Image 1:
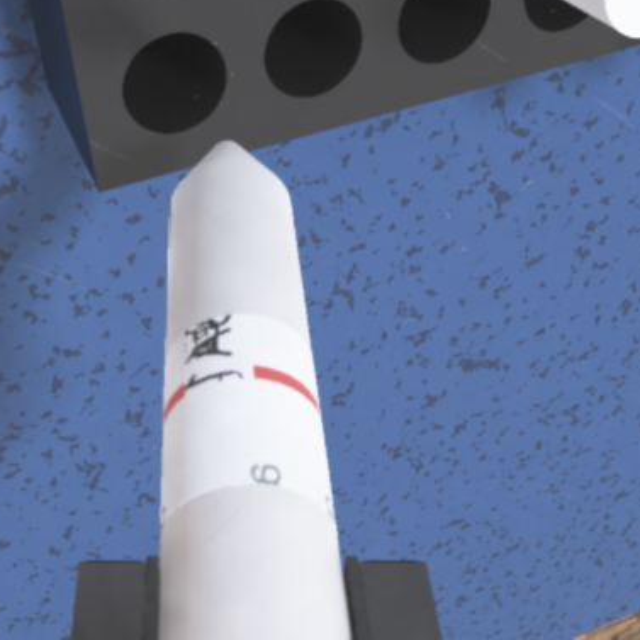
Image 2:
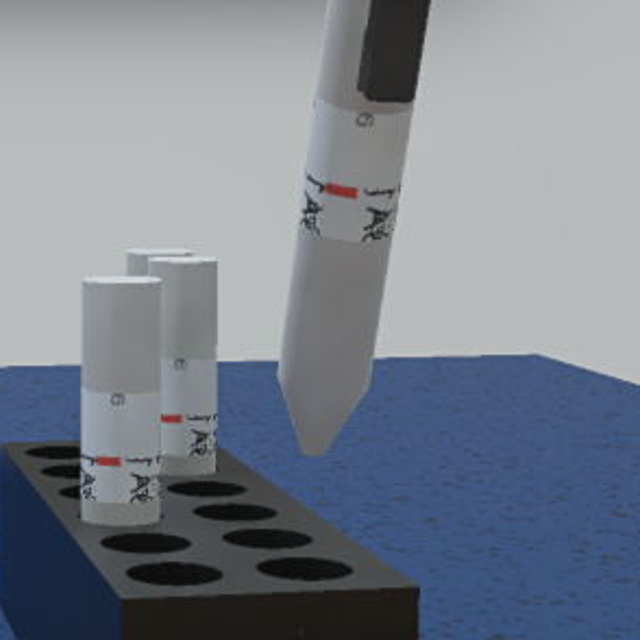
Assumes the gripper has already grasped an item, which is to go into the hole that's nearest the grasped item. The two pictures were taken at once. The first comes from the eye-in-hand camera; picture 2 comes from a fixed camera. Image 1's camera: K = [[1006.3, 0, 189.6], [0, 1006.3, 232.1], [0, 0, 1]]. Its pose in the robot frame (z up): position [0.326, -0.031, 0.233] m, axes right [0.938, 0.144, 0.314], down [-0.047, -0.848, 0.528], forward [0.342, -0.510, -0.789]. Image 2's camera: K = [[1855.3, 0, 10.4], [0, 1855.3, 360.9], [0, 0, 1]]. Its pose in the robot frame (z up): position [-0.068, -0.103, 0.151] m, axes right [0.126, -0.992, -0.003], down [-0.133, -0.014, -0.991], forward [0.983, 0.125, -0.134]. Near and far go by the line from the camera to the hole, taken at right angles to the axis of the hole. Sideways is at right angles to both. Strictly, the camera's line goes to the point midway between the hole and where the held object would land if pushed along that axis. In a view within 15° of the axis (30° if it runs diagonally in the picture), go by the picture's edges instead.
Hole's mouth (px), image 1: (175, 84)
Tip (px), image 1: (227, 152)
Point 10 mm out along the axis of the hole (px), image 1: (189, 103)
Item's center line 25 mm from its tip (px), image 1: (231, 225)
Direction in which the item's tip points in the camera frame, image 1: [0.00, -0.60, 0.80]
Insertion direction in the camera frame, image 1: [-0.31, -0.53, 0.79]
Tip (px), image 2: (312, 451)
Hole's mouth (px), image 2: (304, 568)
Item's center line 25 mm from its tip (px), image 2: (325, 363)
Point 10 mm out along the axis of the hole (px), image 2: (305, 530)
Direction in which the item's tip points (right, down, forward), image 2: [-0.06, 0.90, 0.44]
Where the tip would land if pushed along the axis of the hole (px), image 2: (310, 567)
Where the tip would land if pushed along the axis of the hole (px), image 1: (181, 90)

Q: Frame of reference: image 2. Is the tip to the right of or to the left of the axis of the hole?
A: Right

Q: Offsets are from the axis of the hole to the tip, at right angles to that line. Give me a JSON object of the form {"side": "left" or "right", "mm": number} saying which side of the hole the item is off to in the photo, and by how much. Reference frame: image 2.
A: {"side": "right", "mm": 1}

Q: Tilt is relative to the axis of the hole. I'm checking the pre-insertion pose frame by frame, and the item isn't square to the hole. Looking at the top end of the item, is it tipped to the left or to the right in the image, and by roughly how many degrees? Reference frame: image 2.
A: To the right, about 6°

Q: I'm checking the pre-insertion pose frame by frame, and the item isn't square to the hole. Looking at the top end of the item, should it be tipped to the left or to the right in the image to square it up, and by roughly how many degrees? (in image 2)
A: To the left, about 6°

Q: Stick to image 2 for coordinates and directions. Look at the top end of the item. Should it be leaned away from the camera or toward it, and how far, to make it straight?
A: Away from the camera, 17 degrees

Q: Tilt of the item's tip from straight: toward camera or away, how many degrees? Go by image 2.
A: Away, 17°

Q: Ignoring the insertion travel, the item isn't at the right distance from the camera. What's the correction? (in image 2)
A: Bring it closer to the camera.

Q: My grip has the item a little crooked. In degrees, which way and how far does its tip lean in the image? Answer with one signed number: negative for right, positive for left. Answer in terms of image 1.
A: -17°
